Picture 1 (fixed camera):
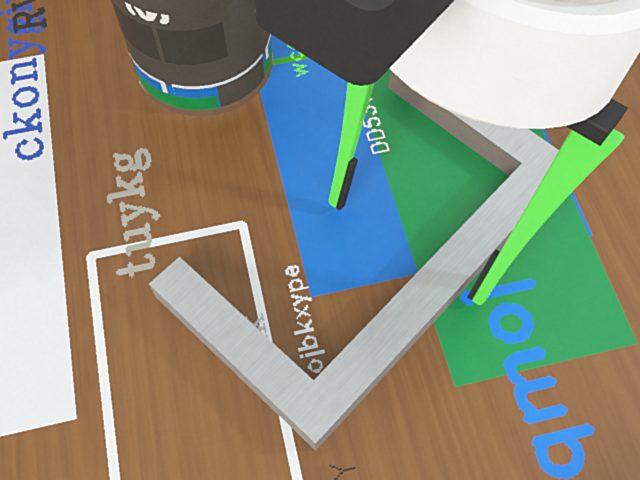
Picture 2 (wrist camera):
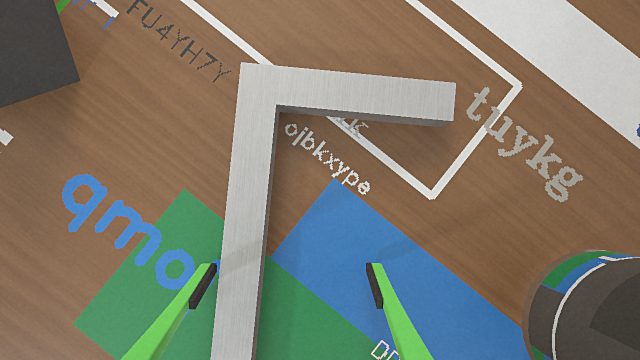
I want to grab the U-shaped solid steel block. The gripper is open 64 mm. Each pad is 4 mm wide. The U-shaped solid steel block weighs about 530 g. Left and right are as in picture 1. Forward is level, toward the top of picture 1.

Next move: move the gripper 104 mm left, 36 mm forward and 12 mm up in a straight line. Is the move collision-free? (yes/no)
no
